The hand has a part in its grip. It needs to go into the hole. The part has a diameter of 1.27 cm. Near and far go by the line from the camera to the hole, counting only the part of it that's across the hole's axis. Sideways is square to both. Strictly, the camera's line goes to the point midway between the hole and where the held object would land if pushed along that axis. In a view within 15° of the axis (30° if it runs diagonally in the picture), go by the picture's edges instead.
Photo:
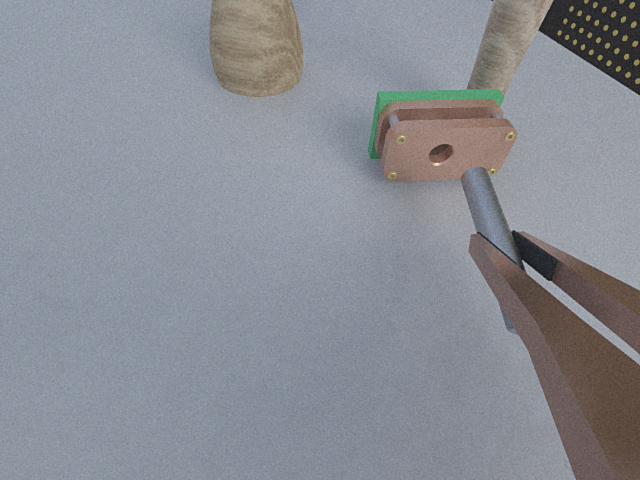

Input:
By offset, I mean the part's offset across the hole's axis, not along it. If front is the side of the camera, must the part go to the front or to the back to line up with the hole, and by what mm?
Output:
To the back, 4.4 mm.
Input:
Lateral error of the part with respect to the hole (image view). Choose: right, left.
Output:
Right
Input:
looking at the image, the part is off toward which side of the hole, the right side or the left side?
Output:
the right side
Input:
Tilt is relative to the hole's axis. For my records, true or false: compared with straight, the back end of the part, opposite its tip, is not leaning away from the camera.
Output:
True
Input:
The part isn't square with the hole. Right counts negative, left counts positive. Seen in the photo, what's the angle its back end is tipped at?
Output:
6°
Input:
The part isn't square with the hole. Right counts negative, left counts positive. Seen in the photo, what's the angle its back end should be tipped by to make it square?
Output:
-6°
